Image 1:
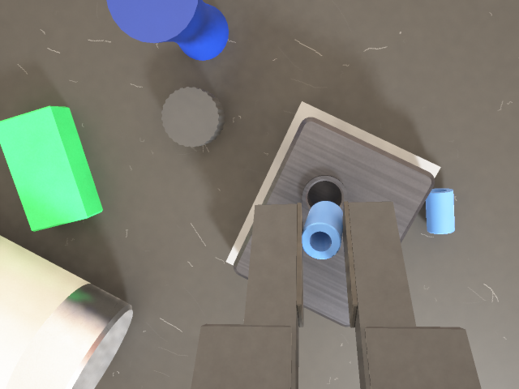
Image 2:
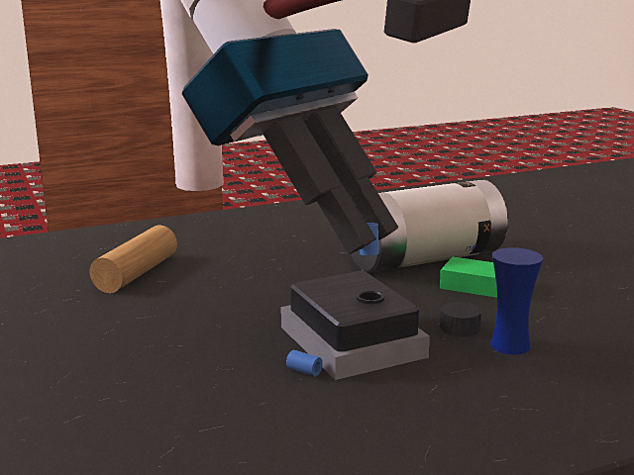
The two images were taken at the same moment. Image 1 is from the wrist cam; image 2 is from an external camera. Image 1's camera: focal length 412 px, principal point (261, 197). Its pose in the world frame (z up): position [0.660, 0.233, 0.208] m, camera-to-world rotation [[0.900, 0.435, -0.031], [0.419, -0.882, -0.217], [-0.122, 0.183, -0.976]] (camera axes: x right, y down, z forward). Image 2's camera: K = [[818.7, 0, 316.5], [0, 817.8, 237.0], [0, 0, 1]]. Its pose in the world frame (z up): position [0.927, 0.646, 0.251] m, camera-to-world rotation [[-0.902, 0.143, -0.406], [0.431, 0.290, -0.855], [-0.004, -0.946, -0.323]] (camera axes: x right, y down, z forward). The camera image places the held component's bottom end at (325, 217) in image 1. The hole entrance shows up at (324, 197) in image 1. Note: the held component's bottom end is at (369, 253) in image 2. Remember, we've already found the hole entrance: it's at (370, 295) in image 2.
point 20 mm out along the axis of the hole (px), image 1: (326, 207)
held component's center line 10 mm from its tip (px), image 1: (323, 228)
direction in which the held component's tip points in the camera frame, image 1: [0.23, -0.33, 0.92]
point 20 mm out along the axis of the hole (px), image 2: (371, 267)
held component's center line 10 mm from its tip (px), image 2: (369, 238)
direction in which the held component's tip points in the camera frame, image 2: [0.05, 0.99, 0.15]
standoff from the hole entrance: 29.1 mm
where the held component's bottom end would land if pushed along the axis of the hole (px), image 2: (368, 294)
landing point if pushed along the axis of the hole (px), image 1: (323, 201)
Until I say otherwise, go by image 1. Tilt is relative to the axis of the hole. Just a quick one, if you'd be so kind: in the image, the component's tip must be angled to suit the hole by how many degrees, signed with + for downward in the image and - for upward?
+9°
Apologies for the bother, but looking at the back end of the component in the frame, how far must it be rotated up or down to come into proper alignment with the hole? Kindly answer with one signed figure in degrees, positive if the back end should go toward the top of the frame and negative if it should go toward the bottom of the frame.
+9°
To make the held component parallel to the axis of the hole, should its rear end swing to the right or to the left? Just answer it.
right
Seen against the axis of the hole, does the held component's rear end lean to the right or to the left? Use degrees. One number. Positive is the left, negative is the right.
6
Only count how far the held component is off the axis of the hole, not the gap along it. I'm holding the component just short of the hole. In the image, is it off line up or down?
down
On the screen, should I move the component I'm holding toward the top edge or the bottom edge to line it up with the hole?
top
